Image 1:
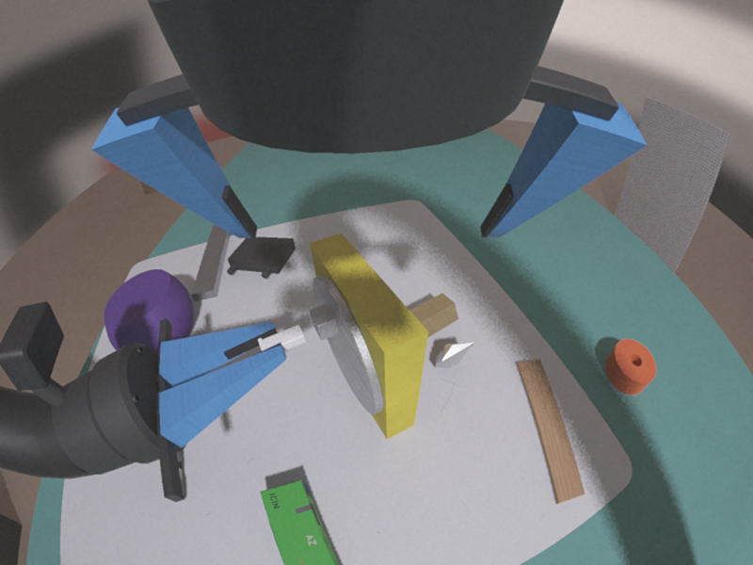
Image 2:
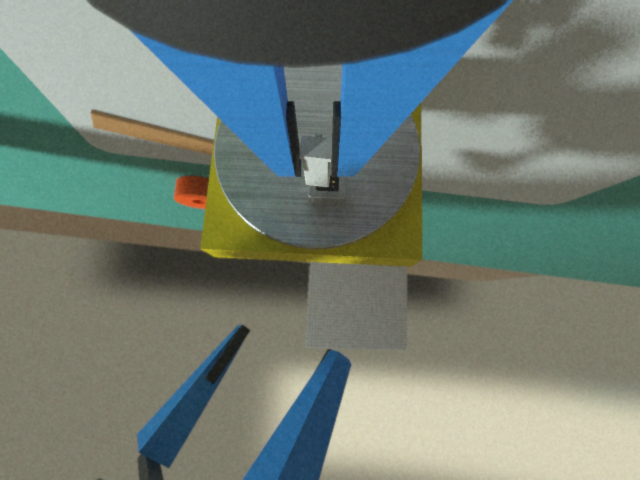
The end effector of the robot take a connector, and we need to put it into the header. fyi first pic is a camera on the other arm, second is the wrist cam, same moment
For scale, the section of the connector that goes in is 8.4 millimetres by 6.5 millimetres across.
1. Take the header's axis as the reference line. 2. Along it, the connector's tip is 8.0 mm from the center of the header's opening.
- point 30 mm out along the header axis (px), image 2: [328, 147]
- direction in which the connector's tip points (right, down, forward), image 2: [0.01, 0.25, 0.97]
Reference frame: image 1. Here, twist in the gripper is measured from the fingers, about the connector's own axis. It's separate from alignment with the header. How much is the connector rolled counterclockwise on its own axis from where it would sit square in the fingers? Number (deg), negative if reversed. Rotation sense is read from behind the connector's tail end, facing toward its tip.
-7
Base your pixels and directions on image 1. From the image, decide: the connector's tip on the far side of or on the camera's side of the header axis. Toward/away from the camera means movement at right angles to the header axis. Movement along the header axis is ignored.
camera's side
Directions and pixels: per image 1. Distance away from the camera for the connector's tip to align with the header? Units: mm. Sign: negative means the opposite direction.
+3.4
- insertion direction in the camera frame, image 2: [0.00, 0.22, 0.97]
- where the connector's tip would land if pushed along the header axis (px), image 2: [318, 185]
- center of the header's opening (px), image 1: [314, 325]
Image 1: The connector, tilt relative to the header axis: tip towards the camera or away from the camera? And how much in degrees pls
1 deg towards
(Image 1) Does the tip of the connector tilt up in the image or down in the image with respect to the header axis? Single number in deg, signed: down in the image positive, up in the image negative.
-1
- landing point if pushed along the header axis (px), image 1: [316, 327]
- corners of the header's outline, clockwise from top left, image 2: [316, 173], [339, 174], [338, 191], [315, 190]
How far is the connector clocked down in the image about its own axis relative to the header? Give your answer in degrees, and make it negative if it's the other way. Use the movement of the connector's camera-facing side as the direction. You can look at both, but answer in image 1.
+4
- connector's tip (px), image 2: [318, 178]
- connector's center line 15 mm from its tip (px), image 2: [317, 159]
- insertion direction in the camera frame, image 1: [0.88, -0.33, 0.33]
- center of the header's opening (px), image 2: [327, 182]
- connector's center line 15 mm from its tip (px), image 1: [277, 343]
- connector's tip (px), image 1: [302, 333]
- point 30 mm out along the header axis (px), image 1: [264, 345]
